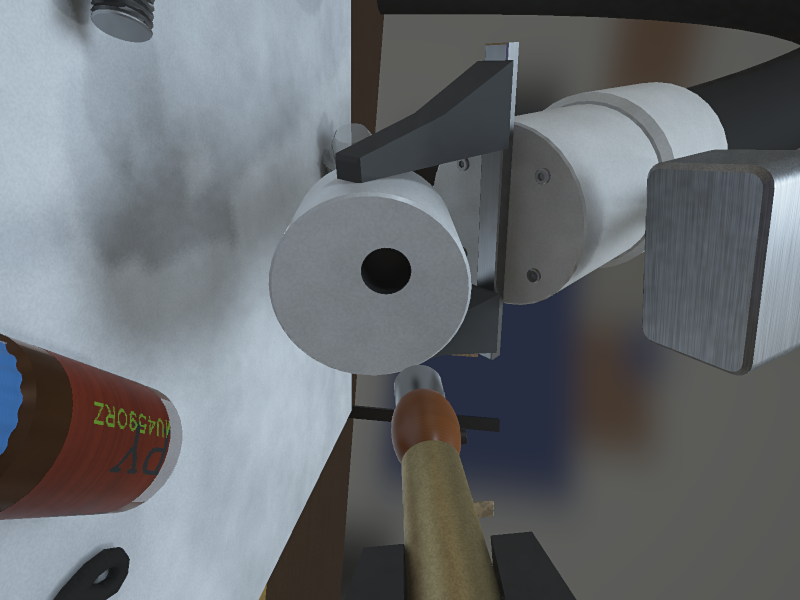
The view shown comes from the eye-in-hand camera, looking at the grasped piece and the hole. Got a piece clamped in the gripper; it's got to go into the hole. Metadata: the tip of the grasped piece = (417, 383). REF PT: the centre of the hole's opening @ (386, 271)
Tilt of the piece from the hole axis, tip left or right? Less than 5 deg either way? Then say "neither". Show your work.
Tip at (417, 383)
30 mm back along its center line: (434, 486)
If it were straight, that would be at (427, 487)
The difference has a component of 7.0 px right
At about 5.76 px/mm, that's 7.0 / 5.76 = 1.2 mm
Its back end leans asin(1.2 / 30) = 2° that way, so its tip points left
=> neither
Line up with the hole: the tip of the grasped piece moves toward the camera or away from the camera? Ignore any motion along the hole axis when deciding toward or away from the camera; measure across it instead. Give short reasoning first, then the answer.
Tip at (417, 383), hole at (386, 271)
Gap along the axis ≈ 19.1 mm
Pushed straight in, it lands at (413, 340)
Its miss has a component of 70.0 px away from the camera
Scale that way ≈ 3.5 px/mm
Offset = 70.0 / 3.5 = 20.0 mm
=> Toward
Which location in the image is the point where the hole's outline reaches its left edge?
(360, 273)
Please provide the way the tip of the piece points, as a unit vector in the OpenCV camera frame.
[-0.07, -0.44, 0.89]
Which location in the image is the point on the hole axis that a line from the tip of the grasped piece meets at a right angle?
(386, 307)
